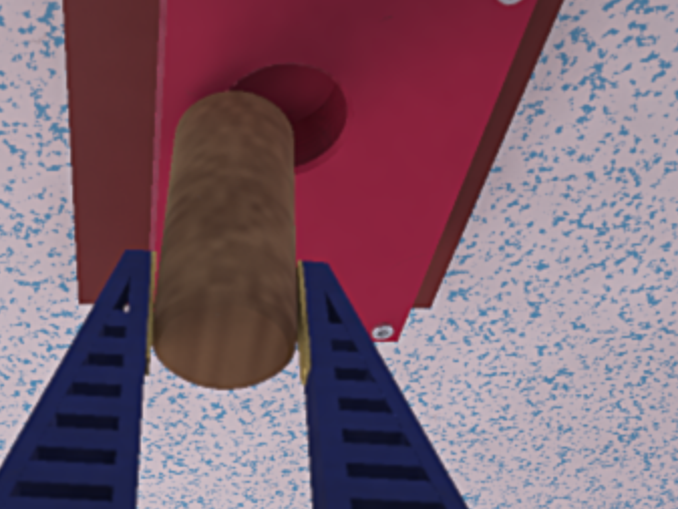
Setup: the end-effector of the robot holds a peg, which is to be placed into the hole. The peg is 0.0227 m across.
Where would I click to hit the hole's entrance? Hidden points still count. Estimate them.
(282, 123)
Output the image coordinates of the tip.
(234, 138)
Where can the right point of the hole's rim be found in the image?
(348, 113)
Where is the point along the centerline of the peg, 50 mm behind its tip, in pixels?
(224, 329)
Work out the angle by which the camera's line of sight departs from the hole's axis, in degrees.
40 degrees
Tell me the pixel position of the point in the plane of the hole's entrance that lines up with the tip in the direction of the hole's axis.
(232, 127)
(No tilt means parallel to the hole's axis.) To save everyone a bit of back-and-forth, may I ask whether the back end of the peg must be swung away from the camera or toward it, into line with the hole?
Away
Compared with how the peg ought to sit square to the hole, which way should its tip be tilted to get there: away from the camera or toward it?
Toward it
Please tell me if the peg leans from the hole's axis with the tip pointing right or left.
Right
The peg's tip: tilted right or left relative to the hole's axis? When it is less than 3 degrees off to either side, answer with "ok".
Right
